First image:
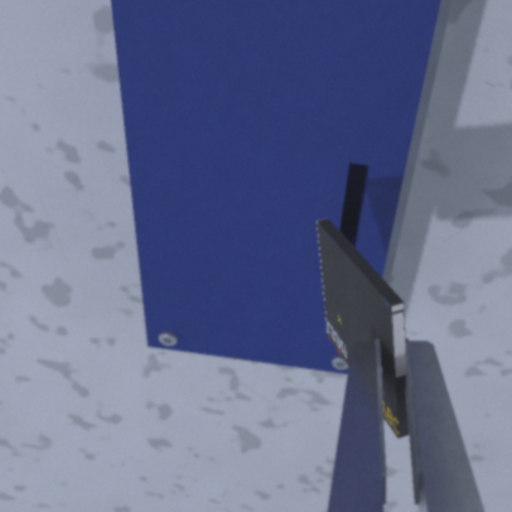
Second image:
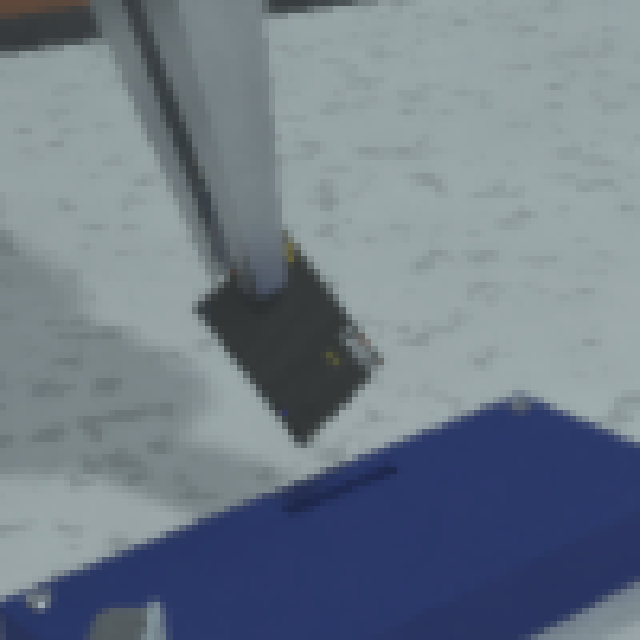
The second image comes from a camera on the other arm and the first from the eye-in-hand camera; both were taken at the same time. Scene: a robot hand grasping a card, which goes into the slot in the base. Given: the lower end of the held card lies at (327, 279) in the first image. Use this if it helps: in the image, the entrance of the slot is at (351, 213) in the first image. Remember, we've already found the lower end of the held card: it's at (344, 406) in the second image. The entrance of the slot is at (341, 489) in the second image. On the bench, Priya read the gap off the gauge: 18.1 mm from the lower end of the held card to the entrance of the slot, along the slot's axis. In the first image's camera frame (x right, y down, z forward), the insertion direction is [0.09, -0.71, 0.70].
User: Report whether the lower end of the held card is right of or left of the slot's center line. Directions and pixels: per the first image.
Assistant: left

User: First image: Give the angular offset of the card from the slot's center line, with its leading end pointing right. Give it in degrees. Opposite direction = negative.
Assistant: -24

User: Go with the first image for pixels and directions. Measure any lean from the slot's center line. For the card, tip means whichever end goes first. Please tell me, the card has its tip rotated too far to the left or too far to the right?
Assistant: Too far to the left.

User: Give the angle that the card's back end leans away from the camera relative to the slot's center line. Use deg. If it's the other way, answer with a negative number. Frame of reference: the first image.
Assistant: -24

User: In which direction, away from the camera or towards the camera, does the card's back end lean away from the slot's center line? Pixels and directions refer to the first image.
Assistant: towards

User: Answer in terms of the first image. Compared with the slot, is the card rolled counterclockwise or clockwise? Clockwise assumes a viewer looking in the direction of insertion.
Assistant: counterclockwise

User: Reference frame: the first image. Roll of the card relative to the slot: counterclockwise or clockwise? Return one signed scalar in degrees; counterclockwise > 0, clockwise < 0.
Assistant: +8
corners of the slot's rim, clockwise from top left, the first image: (349, 162), (369, 165), (353, 259), (335, 256)
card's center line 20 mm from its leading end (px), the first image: (370, 333)
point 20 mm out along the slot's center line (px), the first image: (342, 290)
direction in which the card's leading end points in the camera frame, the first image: [-0.35, -0.39, 0.85]
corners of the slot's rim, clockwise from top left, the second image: (279, 508), (388, 464), (401, 470), (292, 515)
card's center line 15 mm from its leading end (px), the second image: (295, 341)
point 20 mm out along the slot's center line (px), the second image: (335, 391)
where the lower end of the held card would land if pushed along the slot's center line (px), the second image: (349, 495)
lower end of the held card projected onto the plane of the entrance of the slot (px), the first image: (337, 210)

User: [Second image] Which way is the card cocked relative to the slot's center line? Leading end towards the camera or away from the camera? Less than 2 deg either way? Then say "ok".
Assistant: towards

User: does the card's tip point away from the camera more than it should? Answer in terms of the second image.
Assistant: no
